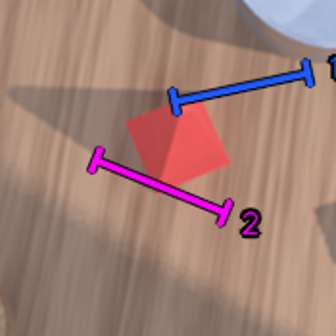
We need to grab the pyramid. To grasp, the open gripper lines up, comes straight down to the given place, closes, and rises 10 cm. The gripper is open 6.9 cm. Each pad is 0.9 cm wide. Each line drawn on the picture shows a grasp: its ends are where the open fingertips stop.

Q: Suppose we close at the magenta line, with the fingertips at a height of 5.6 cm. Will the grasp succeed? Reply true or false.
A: false
